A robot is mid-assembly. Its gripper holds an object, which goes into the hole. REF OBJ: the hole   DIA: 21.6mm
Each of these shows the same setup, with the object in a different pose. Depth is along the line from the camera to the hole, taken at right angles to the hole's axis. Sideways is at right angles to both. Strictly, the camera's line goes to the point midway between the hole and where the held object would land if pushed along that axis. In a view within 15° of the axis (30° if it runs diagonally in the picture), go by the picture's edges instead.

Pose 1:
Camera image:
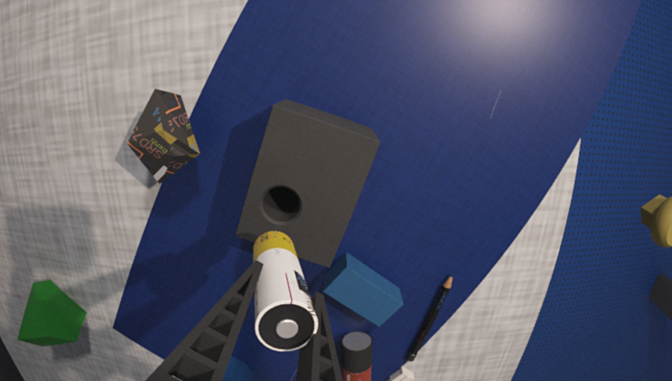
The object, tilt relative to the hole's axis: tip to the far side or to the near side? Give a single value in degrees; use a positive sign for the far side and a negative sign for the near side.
11

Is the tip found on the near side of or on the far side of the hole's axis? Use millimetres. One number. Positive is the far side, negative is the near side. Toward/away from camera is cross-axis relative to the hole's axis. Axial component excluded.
12.6

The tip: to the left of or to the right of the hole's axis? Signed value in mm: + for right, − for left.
5.2
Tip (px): (273, 250)
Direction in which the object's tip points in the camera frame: [-0.11, -0.19, 0.97]

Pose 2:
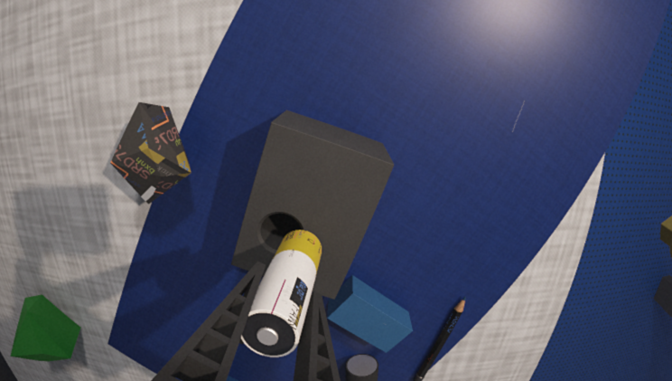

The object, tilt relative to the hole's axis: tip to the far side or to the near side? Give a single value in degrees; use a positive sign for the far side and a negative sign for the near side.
3

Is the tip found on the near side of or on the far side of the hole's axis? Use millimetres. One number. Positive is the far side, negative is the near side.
3.9

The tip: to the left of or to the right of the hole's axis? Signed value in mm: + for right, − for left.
12.2
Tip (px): (301, 248)
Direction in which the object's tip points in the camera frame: [0.18, -0.26, 0.95]

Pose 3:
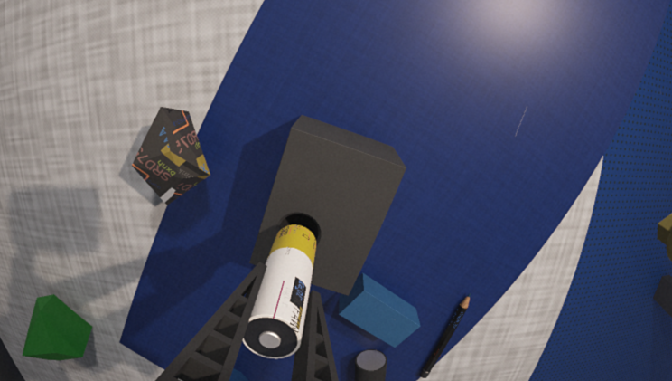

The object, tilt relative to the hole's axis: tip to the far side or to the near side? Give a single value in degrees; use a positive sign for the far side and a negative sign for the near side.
0

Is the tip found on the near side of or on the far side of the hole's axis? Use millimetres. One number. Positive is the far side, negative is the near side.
0.0

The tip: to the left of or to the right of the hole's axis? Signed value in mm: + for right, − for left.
0.0
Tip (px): (295, 243)
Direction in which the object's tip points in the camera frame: [0.13, -0.32, 0.94]

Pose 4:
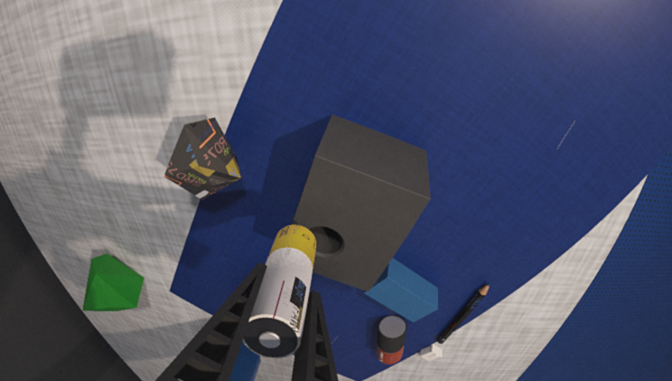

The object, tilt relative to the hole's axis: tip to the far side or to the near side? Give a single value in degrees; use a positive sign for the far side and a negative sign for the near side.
18

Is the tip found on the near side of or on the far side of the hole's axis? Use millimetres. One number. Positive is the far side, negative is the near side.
-12.7

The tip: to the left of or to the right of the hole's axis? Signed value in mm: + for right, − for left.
-14.0
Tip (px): (295, 243)
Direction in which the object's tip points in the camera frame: [0.13, -0.32, 0.94]

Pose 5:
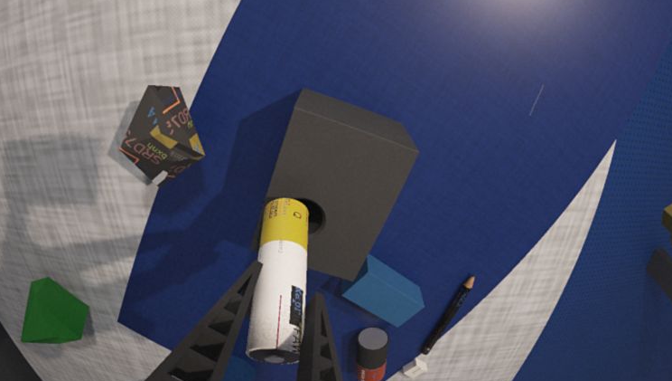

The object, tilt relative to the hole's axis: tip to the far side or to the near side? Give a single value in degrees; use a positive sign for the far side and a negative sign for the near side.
-19

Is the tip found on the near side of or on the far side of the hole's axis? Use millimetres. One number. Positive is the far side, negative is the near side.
-5.8

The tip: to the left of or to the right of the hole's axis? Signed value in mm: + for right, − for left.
-7.9
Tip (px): (286, 212)
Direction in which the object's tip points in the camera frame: [0.05, -0.71, 0.70]

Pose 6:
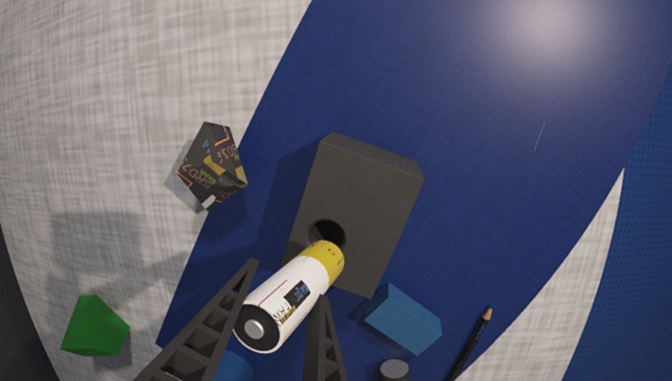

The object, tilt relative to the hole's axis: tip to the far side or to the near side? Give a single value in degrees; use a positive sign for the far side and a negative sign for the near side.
2

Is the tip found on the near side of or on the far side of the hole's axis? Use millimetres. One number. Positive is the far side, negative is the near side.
-2.3

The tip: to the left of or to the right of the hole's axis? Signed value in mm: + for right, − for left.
3.9
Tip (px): (324, 259)
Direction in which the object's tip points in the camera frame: [0.41, -0.15, 0.90]

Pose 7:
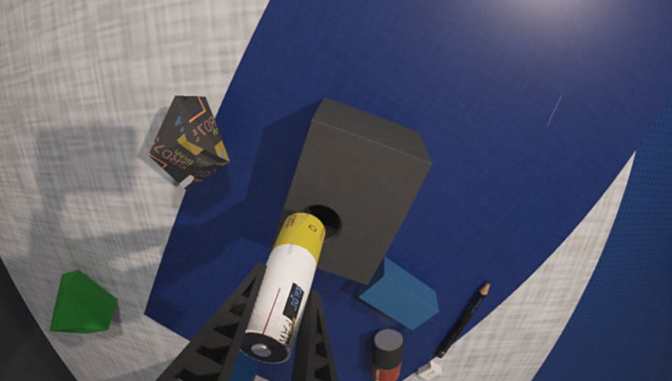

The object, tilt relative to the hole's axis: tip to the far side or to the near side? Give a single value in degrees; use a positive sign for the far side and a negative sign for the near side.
-5

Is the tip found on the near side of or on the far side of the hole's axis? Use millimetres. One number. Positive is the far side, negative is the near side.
-2.8

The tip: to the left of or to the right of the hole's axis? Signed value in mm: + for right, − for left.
-6.4
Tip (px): (304, 229)
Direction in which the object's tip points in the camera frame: [0.24, -0.50, 0.83]

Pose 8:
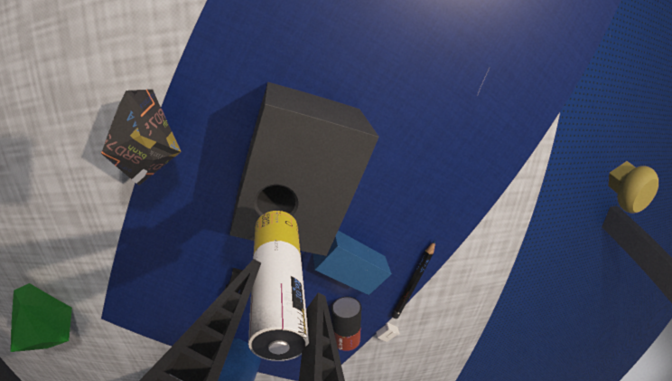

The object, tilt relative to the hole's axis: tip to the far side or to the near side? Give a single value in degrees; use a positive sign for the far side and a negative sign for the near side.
0

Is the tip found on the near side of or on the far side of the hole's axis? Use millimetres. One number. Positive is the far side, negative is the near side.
-0.1

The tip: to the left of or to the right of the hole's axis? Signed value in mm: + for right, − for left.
0.1
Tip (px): (276, 227)
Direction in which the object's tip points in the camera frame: [-0.05, -0.49, 0.87]
